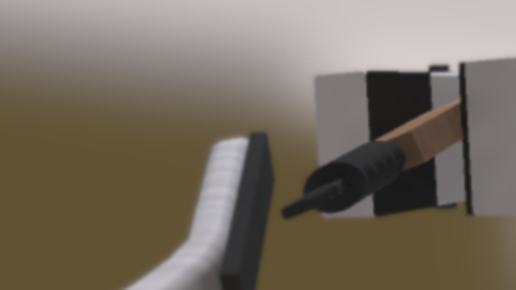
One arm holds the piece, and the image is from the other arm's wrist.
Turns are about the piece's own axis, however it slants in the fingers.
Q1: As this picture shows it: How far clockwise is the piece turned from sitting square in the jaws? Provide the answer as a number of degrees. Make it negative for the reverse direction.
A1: -17

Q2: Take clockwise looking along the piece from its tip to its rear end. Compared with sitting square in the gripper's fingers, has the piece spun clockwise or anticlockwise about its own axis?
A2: anticlockwise

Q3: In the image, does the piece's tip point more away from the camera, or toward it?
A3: toward

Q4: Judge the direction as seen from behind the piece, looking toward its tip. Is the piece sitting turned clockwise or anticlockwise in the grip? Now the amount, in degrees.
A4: clockwise, 17 deg
